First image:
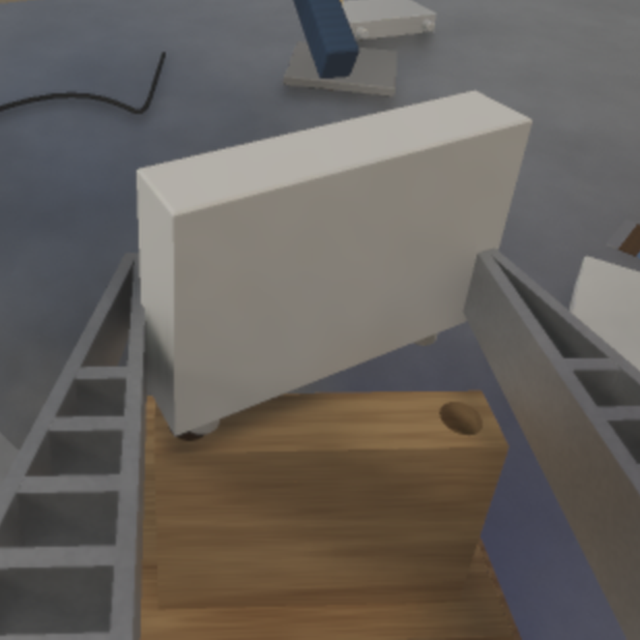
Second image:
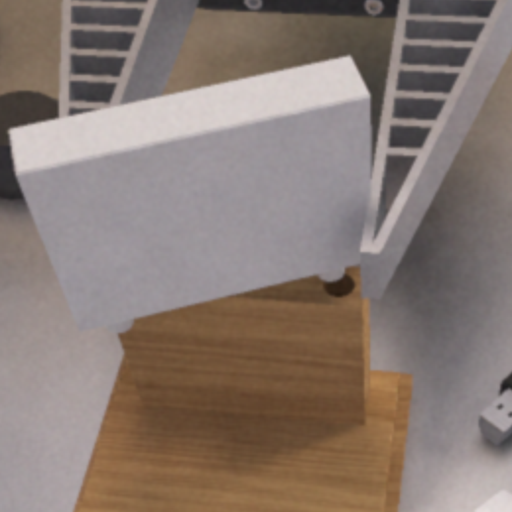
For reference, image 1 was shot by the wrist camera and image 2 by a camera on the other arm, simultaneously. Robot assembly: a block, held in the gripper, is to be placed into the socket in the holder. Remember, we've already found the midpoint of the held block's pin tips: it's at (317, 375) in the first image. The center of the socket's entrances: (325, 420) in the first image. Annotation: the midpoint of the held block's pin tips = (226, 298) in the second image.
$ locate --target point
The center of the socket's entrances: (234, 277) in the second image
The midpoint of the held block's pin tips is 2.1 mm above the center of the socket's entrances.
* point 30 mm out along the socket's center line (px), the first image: (345, 281)
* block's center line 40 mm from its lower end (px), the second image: (196, 146)
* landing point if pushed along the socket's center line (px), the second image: (228, 304)
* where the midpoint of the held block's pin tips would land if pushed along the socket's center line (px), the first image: (316, 384)

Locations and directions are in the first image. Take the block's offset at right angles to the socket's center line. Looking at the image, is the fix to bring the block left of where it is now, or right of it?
The fix is to bring it right.

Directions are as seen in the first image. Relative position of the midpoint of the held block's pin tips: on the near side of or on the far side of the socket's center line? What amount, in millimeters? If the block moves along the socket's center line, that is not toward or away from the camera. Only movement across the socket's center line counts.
far side, 7.6 mm

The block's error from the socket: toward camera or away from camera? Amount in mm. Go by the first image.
Away from camera, 7.6 mm.

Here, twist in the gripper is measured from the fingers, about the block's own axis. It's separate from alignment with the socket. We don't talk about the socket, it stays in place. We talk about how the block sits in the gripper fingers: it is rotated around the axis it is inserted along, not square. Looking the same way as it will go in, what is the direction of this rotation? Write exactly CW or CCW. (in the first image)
CCW

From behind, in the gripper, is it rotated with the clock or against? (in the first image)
against

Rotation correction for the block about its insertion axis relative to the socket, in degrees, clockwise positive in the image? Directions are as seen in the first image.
+24

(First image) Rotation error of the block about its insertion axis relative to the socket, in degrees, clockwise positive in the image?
-24

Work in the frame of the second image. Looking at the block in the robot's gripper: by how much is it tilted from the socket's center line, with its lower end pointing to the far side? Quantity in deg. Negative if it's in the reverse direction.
0
